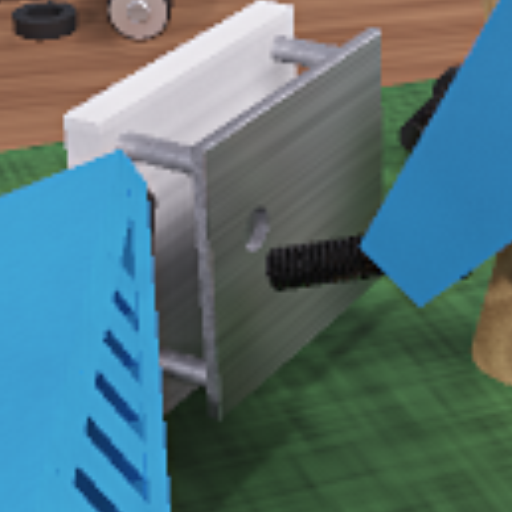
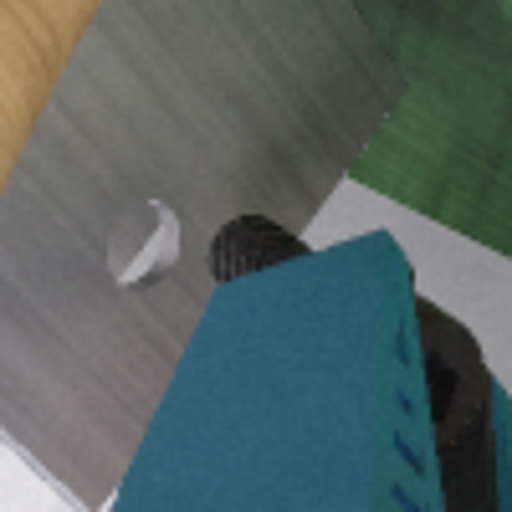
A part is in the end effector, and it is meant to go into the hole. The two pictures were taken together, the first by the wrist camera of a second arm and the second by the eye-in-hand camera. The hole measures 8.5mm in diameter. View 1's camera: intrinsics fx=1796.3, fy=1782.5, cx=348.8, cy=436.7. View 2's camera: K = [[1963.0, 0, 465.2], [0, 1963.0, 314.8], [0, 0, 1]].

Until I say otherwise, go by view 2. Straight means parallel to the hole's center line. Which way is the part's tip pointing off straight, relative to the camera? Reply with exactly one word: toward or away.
away
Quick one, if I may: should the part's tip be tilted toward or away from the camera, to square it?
Toward
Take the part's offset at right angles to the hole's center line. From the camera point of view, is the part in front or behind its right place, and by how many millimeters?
Behind, 6 mm
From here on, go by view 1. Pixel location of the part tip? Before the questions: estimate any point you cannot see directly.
[275, 269]
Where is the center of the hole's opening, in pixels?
[256, 228]
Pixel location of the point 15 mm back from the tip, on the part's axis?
[351, 258]
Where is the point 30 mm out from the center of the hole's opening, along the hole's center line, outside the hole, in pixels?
[403, 265]
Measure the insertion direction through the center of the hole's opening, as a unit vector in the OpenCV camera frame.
[-0.87, -0.26, 0.41]
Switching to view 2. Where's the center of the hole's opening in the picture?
[143, 244]
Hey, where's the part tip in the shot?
[247, 254]
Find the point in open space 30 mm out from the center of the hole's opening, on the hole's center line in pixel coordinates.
[375, 315]
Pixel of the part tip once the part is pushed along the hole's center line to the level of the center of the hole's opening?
[199, 240]
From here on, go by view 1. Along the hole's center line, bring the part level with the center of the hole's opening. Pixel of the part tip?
[242, 261]
